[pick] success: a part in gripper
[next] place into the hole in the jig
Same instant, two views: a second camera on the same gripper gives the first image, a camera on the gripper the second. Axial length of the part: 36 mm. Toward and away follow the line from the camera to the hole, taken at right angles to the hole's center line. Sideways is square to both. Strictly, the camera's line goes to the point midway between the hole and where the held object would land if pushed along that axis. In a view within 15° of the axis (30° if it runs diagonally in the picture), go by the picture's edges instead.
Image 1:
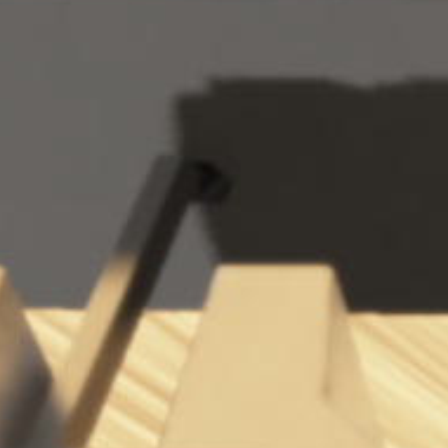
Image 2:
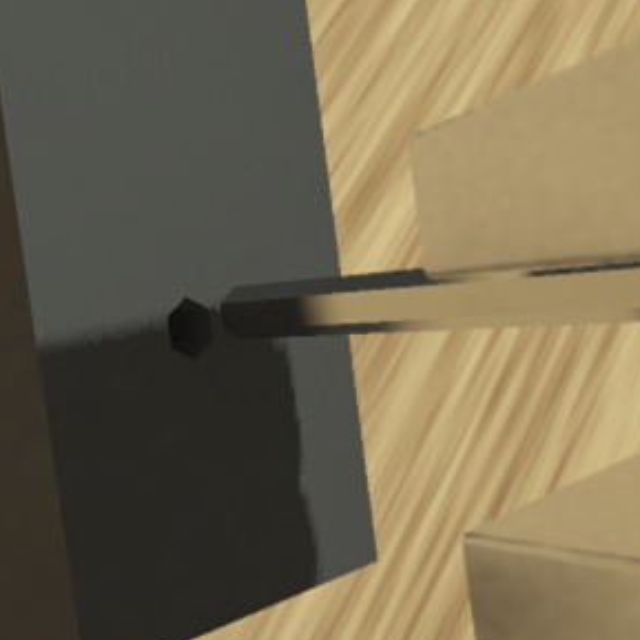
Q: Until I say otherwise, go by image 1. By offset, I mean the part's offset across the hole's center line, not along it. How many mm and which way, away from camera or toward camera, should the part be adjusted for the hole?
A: 2 mm away from the camera.
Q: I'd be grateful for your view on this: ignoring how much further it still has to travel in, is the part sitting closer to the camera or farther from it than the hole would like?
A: closer
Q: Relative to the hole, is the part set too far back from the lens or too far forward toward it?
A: Too far forward toward the lens, 2 mm.
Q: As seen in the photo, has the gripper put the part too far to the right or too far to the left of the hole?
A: It has put it too far to the left.
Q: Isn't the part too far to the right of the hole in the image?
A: No
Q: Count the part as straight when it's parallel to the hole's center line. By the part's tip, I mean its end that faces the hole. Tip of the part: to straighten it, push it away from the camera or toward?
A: Toward
